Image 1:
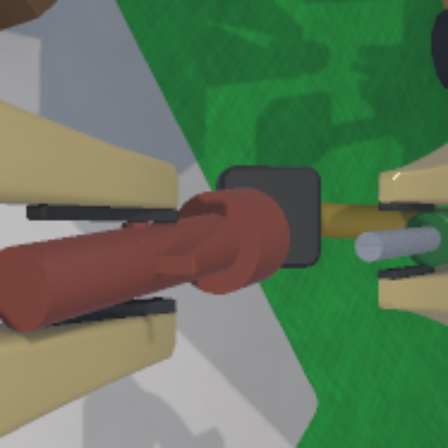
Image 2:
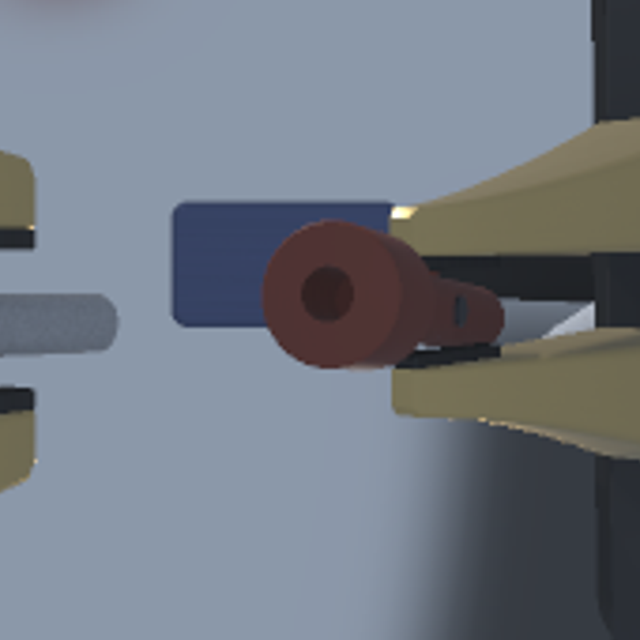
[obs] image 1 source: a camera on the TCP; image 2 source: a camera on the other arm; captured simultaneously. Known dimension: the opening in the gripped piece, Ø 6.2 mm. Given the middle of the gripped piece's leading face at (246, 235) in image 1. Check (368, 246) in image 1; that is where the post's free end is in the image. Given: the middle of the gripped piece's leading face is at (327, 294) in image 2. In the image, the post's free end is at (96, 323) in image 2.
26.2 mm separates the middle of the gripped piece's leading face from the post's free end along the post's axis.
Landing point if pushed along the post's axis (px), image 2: (175, 291)
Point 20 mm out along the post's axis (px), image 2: (219, 320)
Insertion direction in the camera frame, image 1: [0.61, -0.03, 0.79]

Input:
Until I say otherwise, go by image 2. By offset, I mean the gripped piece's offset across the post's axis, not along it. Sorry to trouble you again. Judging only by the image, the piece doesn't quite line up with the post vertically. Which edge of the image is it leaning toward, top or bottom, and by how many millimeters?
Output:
Top, 2.9 mm
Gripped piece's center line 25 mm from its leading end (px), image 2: (408, 307)

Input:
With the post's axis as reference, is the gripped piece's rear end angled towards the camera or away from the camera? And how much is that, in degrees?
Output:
7° away

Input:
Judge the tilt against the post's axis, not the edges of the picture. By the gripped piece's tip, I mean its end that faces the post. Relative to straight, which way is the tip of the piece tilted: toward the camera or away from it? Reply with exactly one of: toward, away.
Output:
toward

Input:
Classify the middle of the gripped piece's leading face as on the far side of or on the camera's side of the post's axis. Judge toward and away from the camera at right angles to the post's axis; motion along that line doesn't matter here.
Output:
Camera's side

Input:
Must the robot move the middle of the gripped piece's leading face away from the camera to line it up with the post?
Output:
Yes
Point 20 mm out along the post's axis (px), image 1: (316, 253)
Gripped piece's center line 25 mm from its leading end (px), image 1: (162, 255)
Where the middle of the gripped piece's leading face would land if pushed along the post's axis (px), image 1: (322, 229)
